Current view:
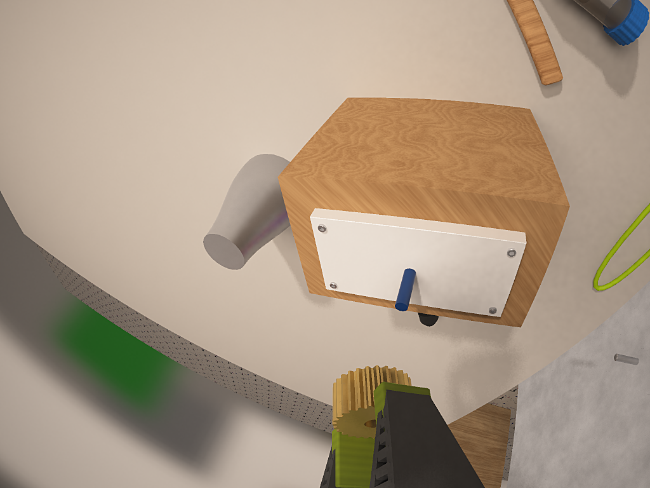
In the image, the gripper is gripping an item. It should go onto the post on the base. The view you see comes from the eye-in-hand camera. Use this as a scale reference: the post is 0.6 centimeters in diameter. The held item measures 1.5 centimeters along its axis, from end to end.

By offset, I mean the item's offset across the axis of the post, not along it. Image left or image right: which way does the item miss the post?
Image left
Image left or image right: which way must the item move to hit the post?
Image right
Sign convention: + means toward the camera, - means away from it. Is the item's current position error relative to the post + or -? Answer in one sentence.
The error is +.
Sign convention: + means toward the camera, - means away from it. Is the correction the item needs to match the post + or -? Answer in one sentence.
The correction is -.
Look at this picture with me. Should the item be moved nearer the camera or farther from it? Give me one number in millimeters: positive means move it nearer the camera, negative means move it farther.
-6.3 mm
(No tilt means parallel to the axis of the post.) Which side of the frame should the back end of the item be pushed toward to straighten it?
Left
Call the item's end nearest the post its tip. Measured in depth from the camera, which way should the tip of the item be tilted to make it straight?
Toward the camera
